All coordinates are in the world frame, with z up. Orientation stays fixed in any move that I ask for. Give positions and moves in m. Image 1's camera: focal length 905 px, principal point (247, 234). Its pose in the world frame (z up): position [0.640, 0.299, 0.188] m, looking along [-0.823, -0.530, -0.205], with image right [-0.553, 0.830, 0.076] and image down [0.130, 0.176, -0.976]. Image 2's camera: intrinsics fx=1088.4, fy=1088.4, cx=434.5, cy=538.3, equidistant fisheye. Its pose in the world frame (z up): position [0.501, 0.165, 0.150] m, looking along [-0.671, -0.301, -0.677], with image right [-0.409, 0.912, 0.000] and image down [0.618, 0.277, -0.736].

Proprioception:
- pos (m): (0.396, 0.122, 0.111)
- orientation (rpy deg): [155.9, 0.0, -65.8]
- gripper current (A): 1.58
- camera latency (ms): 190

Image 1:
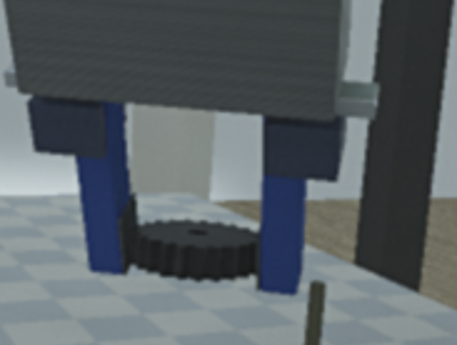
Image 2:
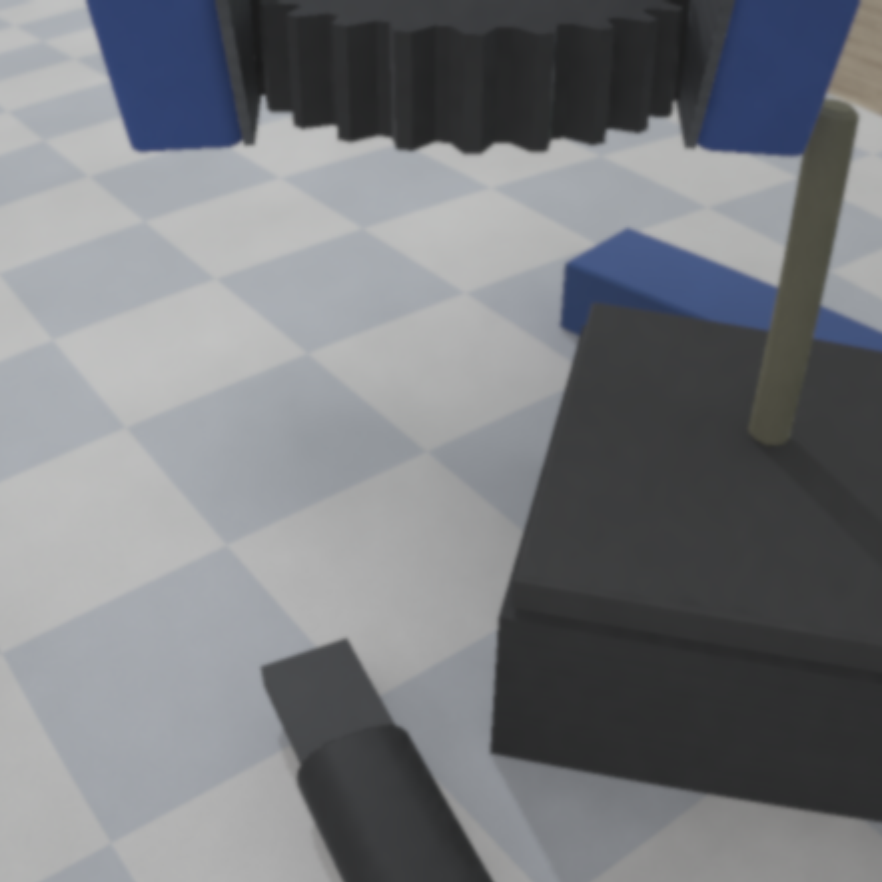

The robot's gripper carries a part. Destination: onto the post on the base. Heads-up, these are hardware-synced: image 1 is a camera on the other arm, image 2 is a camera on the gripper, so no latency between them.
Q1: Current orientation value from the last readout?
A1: [155.9, 0.0, -65.8]
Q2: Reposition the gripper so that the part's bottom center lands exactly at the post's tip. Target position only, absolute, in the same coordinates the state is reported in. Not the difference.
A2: (0.377, 0.160, 0.109)
